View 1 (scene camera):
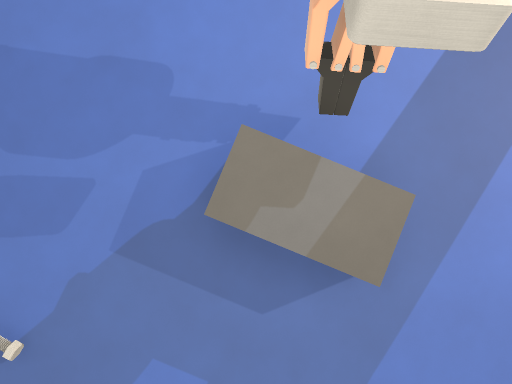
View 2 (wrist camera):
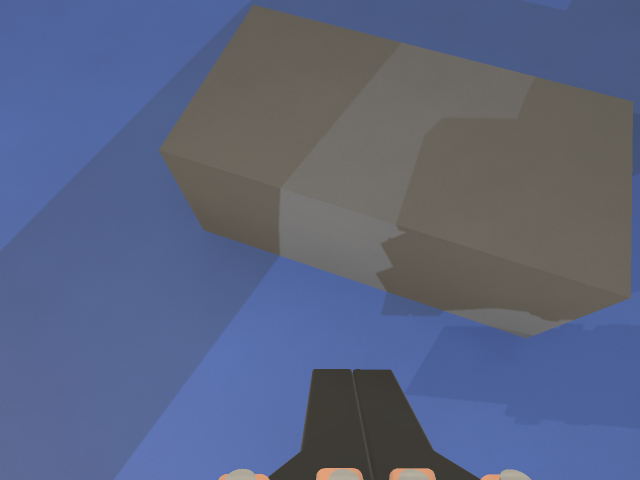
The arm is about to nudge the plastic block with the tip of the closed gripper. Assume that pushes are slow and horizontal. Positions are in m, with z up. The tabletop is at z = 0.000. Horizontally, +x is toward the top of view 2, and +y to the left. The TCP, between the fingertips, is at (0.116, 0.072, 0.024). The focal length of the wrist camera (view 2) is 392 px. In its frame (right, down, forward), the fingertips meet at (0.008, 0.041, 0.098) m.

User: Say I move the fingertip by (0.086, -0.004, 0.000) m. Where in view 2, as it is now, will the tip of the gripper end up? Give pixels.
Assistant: (353, 132)

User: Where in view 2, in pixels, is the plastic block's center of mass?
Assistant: (391, 173)

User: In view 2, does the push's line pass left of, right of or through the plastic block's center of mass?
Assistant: Left of it

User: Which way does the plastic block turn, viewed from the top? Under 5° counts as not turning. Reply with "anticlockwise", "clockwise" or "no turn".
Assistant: clockwise
